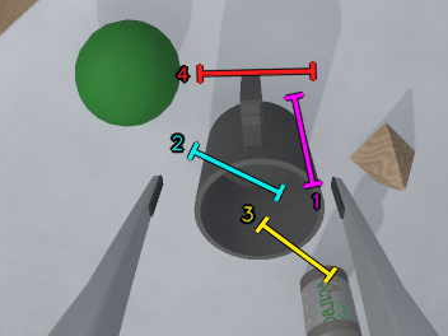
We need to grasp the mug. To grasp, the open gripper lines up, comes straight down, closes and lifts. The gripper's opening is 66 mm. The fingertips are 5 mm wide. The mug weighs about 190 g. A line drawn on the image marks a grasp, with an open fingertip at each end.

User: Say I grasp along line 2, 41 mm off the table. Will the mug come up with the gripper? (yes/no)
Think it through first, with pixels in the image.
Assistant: Open fingertips: [193, 151] and [279, 192]
Way in: clear.
The fingers overlap it by 40 mm from their tips.
Width at the pads: 3 mm
Once gripped, the pads press on it about 10° from head-on.
Weight: about 190 g
Center of mass: [257, 164], 34 mm horizontally from the middle of where it's gripped
The pads can hold that.
Answer: yes
